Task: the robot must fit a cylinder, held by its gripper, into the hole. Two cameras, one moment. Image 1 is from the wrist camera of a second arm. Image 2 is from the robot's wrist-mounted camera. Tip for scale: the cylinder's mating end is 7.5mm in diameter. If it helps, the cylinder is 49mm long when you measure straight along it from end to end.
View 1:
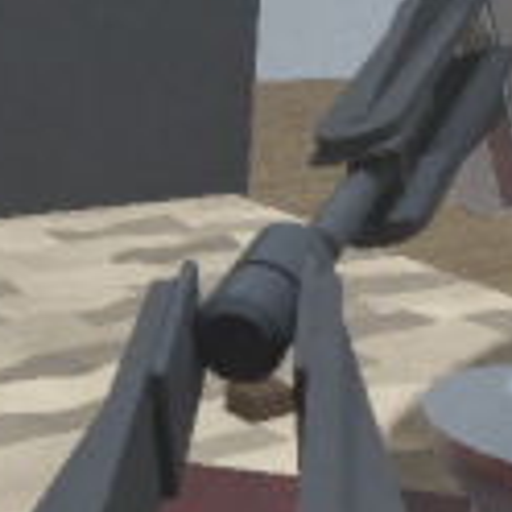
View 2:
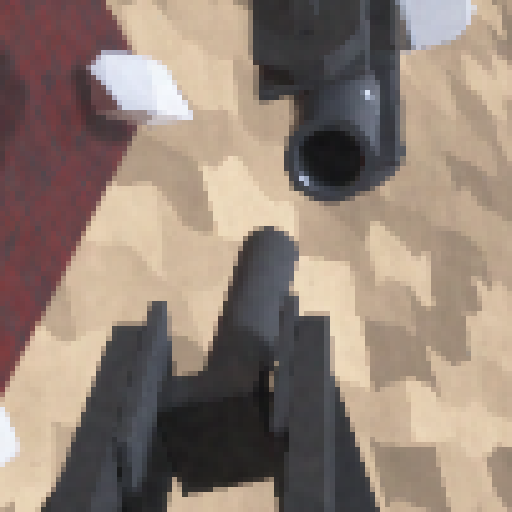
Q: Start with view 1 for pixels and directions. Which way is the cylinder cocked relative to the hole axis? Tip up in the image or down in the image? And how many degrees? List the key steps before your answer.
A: Tip at (317, 249)
30 mm back along its center line: (359, 190)
If it were straight, that would be at (357, 188)
The difference has a component of 2.0 px down in the image
At about 5.15 px/mm, that's 2.0 / 5.15 = 0.4 mm
Its tail end leans asin(0.4 / 30) = 1° that way, so its tip points up in the image
Final answer: up, 1 degree
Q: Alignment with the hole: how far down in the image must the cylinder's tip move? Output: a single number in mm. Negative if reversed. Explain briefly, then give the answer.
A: Tip at (317, 249), hole at (291, 262)
Gap along the axis ≈ 22.7 mm
Pushed straight in, it lands at (280, 306)
Its miss has a component of 45.2 px down in the image
Scale that way ≈ 6.23 px/mm
Offset = 45.2 / 6.23 = 7.3 mm
Final answer: -7.3
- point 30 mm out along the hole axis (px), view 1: (338, 193)
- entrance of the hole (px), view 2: (329, 160)
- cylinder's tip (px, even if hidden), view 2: (270, 251)
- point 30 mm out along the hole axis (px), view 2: (315, 247)
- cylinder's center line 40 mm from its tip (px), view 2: (230, 400)
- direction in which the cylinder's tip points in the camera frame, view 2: [0.06, -0.45, 0.89]
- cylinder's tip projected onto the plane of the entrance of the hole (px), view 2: (284, 185)
